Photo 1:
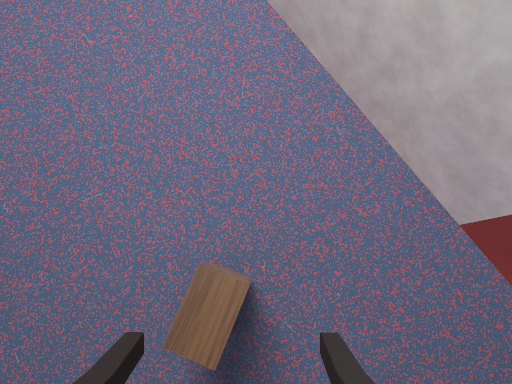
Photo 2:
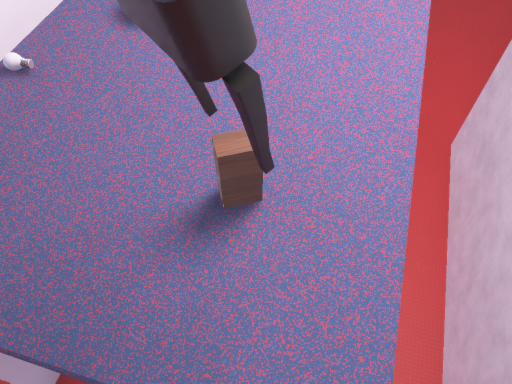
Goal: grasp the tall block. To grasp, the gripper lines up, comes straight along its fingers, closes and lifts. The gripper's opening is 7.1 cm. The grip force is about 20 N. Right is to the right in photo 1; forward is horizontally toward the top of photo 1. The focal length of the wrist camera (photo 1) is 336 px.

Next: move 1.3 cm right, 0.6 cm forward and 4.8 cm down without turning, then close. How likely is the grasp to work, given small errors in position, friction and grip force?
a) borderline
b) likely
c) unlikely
c

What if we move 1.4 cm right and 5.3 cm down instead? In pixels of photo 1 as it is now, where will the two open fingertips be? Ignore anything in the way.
[200, 321] and [327, 322]

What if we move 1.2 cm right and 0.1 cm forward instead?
[172, 341] and [348, 341]

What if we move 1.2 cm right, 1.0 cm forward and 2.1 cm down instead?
[186, 309] and [336, 309]

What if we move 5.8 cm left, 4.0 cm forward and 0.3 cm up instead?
[9, 243] and [178, 243]
